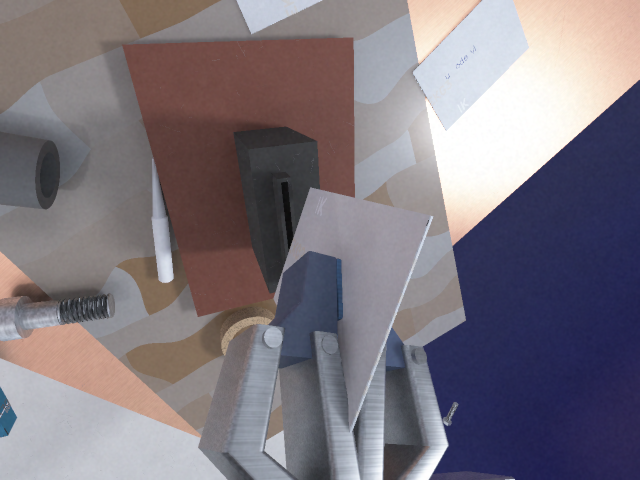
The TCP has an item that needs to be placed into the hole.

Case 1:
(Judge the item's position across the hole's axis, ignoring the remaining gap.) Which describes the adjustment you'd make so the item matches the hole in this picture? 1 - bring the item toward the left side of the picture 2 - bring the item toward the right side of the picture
2

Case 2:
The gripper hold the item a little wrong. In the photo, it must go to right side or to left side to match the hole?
Right side

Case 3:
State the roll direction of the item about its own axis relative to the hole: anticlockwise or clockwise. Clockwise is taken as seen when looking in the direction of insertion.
clockwise

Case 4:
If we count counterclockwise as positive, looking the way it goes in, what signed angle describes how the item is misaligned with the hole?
-27°

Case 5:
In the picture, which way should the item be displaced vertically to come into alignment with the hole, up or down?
Down

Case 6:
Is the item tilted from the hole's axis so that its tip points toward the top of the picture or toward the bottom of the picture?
down

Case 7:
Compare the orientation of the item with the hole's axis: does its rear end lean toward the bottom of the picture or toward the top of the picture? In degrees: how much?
up, 12°
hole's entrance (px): (290, 238)
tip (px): (292, 244)
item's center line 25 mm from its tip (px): (307, 258)
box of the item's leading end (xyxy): [274, 190, 310, 296]
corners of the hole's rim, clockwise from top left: (280, 182), (287, 181), (298, 286), (292, 287)
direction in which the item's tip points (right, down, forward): [-0.32, -0.22, 0.92]
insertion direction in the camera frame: [-0.33, -0.41, 0.85]
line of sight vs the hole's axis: 29°
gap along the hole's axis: 8.4 mm
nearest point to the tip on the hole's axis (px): (295, 245)
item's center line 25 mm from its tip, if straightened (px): (308, 270)
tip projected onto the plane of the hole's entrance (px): (287, 236)
